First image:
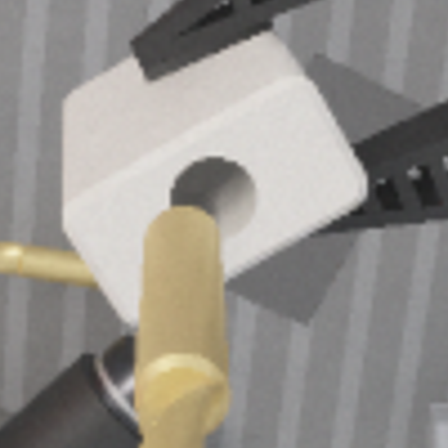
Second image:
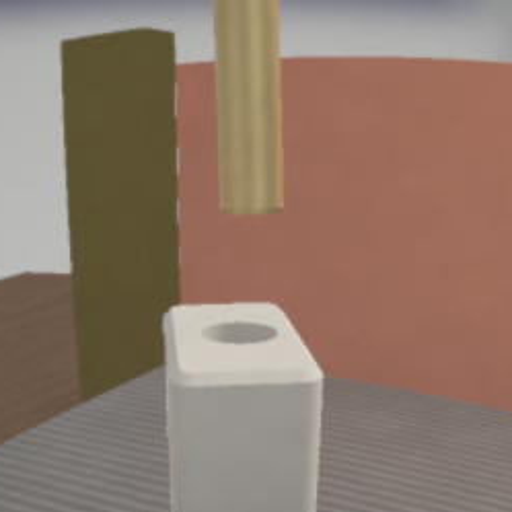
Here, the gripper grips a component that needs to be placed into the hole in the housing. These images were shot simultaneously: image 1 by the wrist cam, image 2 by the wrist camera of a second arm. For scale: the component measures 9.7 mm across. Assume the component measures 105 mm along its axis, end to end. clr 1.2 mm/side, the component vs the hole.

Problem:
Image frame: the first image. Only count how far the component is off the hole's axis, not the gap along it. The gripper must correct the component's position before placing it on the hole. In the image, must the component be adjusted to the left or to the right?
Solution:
To the right

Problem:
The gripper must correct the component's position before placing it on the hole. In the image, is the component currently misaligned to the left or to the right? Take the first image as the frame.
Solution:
To the left

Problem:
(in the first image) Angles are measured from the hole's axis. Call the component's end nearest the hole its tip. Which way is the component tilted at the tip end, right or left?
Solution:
Right

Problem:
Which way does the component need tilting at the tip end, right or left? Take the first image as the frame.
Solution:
Left

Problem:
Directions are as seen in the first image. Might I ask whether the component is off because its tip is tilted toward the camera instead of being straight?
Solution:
Yes
